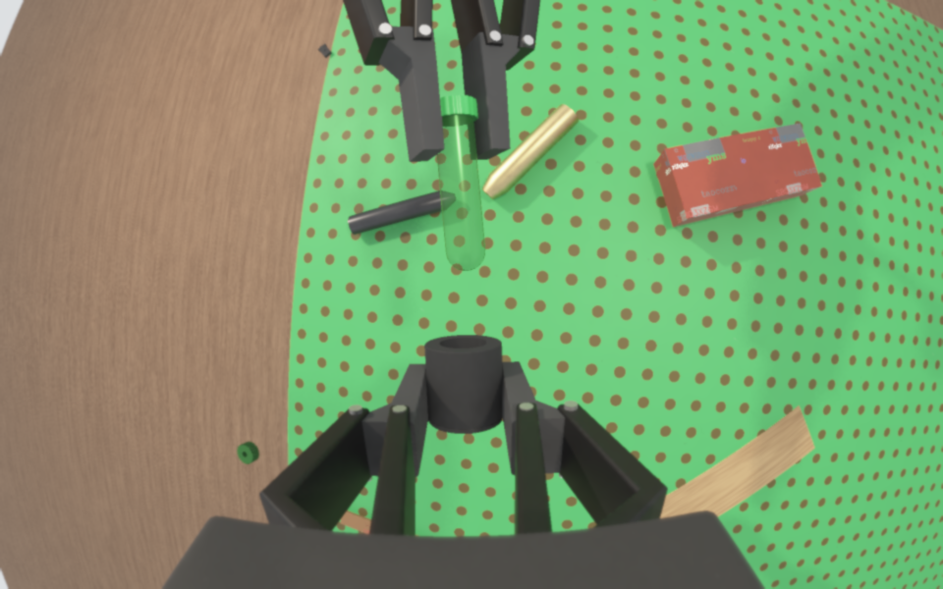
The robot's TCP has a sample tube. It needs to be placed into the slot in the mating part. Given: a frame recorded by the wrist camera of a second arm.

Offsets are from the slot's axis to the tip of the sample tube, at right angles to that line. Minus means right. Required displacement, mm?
2.4 mm
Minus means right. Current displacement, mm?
-2.4 mm
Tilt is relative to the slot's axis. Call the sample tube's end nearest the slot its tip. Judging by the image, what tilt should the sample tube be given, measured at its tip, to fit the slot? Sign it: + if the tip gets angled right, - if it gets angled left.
-4°
